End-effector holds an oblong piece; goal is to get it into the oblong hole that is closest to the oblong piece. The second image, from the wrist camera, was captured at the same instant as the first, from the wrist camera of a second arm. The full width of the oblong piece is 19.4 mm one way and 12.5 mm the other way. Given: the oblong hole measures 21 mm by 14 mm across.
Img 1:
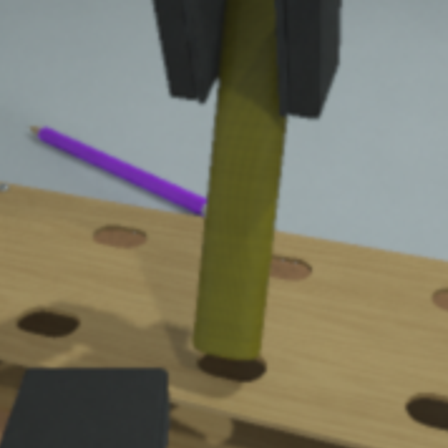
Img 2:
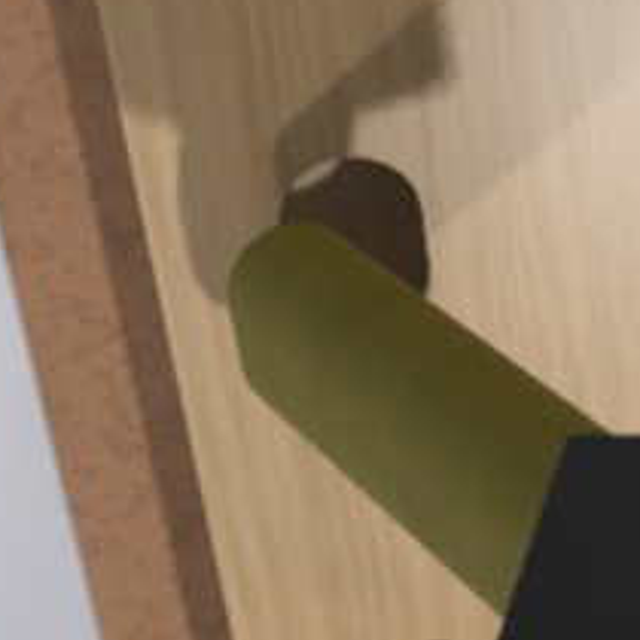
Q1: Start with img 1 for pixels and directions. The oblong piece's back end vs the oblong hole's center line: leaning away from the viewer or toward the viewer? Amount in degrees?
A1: 21° away
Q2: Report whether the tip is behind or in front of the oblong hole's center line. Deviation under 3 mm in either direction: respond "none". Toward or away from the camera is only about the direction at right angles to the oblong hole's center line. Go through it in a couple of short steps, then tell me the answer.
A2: Img 1: tip at (226, 351), oblong hole at (231, 363)
Img 2: tip at (294, 312), oblong hole at (356, 250)
Let g be the gap along the axis, d the offset away from img 1's camera, and s the offset to the right in img 1
s ≈ -1.6 mm
In img 1 it looks 3.5 mm out along the axis: 0.76 g + 0.65 d = 3.5
In img 2 it looks -6.6 mm across the axis (right is positive): 0.95 d + 0.31 s = -6.6
Solving: g = 10.1 mm, d = -6.4 mm
Final answer: In front
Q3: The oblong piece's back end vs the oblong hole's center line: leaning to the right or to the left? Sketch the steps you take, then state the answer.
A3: Tip at (226, 351)
50 mm back along its center line: (245, 172)
If it were straight, that would be at (227, 193)
The difference has a component of 17.7 px to the right
At about 3.92 px/mm, that's 17.7 / 3.92 = 4.5 mm
Its back end leans asin(4.5 / 50) = 5° that way, so its tip points to the left
Final answer: Right
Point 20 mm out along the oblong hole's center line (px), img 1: (232, 308)
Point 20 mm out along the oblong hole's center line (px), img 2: (372, 345)
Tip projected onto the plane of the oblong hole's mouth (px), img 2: (289, 265)
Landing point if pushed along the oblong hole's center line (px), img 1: (225, 378)
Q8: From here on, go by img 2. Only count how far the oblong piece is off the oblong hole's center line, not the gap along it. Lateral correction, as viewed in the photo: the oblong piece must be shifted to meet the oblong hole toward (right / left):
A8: Right
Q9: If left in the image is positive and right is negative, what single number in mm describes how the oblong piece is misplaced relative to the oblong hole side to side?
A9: +6.6 mm
